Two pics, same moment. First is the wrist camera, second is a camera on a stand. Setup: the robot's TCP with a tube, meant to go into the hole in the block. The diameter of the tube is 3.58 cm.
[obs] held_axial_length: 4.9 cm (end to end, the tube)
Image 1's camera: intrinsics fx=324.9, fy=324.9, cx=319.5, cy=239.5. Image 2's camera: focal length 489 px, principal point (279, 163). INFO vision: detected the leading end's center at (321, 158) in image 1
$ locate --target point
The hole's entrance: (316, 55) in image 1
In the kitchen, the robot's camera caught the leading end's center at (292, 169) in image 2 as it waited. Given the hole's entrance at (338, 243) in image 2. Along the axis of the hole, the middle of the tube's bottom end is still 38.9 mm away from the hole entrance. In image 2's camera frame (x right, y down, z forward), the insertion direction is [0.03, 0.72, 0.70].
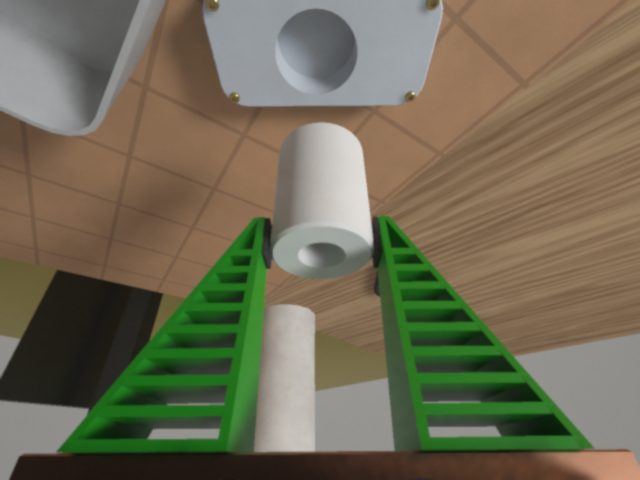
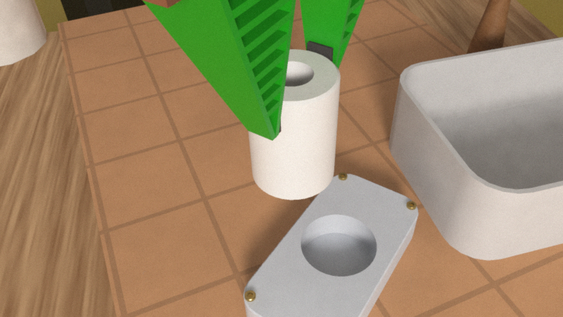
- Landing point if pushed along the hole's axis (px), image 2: (293, 225)
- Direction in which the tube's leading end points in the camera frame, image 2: [0.03, 0.72, 0.70]
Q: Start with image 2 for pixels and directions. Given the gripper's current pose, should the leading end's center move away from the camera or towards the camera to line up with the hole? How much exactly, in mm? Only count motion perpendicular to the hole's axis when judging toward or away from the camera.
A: Towards, 10.0 mm
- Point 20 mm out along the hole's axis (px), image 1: (316, 80)
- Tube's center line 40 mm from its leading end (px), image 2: (291, 94)
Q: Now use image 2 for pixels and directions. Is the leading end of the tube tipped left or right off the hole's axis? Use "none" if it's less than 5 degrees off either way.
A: none
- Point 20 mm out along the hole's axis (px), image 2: (341, 216)
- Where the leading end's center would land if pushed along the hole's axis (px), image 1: (320, 105)
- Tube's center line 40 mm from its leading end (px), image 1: (321, 233)
